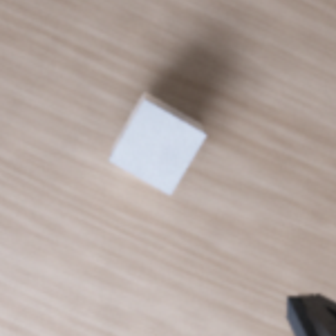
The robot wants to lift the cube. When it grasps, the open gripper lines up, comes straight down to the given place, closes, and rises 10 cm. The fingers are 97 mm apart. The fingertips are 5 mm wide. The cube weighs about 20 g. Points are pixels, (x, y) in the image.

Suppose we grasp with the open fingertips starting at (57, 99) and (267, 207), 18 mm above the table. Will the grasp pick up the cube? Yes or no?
Yes
